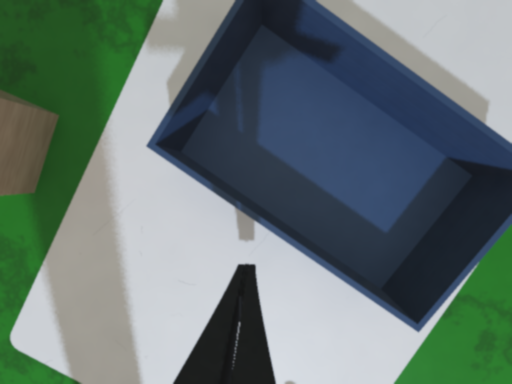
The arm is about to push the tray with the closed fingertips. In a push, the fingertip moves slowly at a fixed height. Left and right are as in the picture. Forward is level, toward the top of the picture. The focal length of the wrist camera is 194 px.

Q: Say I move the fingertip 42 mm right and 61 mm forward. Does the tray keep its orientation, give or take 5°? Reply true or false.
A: true

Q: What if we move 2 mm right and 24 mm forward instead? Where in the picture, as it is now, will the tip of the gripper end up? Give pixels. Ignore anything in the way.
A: (249, 241)

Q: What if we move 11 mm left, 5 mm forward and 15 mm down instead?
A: (235, 257)
